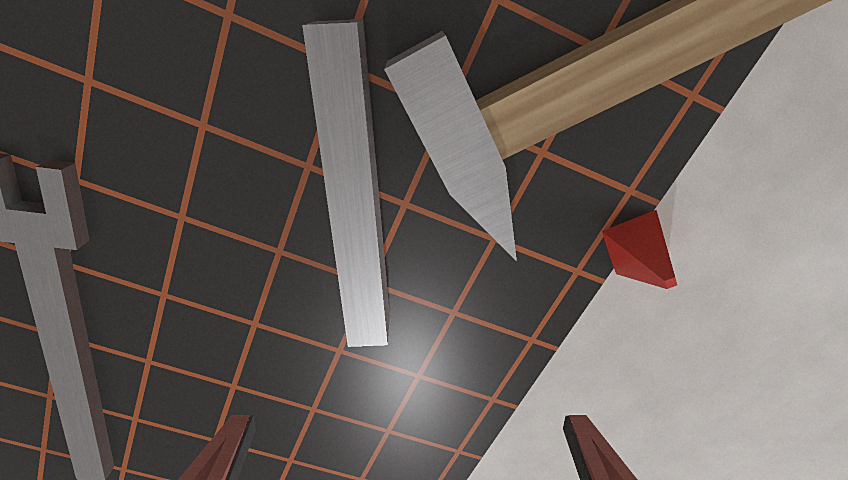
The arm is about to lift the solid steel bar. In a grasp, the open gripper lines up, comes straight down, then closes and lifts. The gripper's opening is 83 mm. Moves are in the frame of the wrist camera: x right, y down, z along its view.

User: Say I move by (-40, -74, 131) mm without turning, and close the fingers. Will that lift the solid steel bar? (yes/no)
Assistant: yes

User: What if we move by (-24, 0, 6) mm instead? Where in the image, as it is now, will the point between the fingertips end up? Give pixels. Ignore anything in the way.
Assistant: (325, 413)

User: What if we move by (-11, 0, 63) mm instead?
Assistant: (386, 363)
